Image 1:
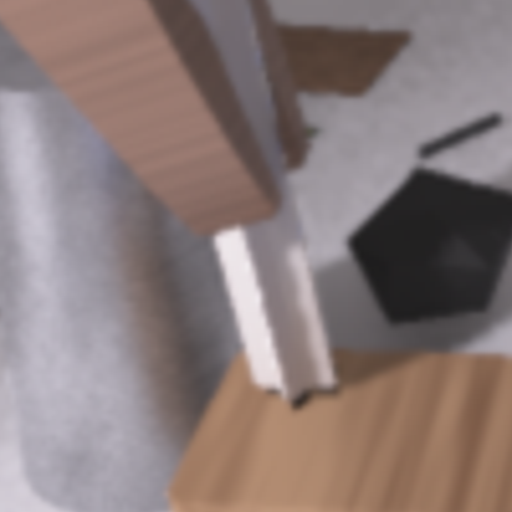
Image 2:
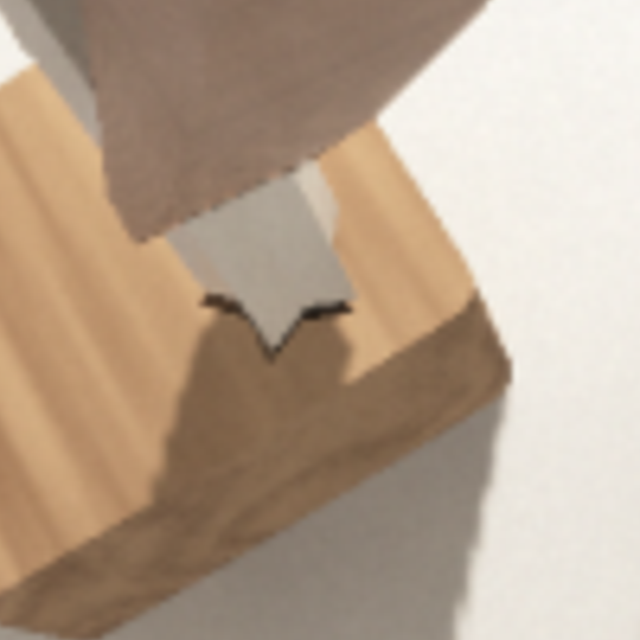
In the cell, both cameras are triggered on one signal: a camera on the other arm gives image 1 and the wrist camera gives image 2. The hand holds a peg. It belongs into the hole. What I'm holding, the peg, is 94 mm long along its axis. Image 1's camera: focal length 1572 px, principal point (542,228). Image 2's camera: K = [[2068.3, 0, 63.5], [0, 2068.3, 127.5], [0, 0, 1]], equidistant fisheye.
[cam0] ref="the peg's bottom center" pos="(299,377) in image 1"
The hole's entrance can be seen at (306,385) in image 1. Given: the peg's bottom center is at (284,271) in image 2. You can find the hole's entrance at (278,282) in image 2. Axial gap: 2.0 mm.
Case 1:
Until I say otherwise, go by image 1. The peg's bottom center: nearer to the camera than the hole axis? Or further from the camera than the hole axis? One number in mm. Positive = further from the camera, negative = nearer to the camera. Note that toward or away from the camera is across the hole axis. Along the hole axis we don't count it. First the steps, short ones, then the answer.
Image 1: bottom at (299,377), hole at (306,385)
Image 2: bottom at (284,271), hole at (278,282)
Let g be the gap along the axis, d the offset away from image 1's camera, and s the offset to the right in image 1
s ≈ -1.2 mm
In image 1 it looks 1.9 mm out along the axis: 0.82 g + 0.57 d = 1.9
In image 2 it looks 0.4 mm out along the axis: 0.3 g - 0.94 d - 0.19 s = 0.4
Solving: g = 2.0 mm, d = 0.5 mm
Answer: +0.5
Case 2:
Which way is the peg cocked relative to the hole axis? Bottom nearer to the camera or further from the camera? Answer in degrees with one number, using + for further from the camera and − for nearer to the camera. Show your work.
Bottom at (299,377)
50 mm back along its center line: (246,171)
If it were straight, that would be at (264,158)
The difference has a component of 9.1 px nearer to the camera
At about 2.46 px/mm, that's 9.1 / 2.46 = 3.7 mm
Its top leans asin(3.7 / 50) = 4° that way, so its bottom points further from the camera
Answer: +4
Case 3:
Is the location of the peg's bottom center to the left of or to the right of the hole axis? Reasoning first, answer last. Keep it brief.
Bottom at (299,377), hole at (306,385)
Gap along the axis ≈ 2.0 mm
Pushed straight in, it lands at (300,385)
Its miss has a component of 6.2 px to the left
Scale that way ≈ 5.01 px/mm
Offset = 6.2 / 5.01 = 1.2 mm
Answer: left
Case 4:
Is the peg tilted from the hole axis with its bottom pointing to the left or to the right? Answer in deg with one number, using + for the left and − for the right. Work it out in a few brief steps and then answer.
Bottom at (299,377)
50 mm back along its center line: (246,171)
If it were straight, that would be at (264,158)
The difference has a component of 19.3 px to the left
At about 5.5 px/mm, that's 19.3 / 5.5 = 3.5 mm
Its top leans asin(3.5 / 50) = 4° that way, so its bottom points to the right
Answer: -4
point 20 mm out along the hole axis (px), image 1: (293,302)
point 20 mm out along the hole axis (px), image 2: (237,235)
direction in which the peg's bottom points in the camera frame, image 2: [0.30, 0.39, 0.87]
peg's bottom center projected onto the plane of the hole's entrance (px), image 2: (288,275)
